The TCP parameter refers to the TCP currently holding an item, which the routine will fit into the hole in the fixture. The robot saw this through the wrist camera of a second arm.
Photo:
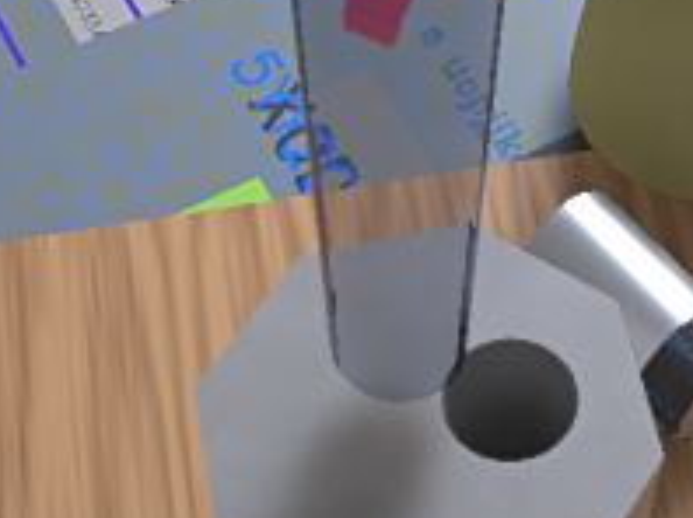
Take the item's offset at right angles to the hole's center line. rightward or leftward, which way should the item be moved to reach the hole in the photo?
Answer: rightward
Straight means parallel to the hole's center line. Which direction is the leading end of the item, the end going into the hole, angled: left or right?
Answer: left
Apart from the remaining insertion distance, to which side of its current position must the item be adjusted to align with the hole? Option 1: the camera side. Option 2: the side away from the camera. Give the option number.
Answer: 1
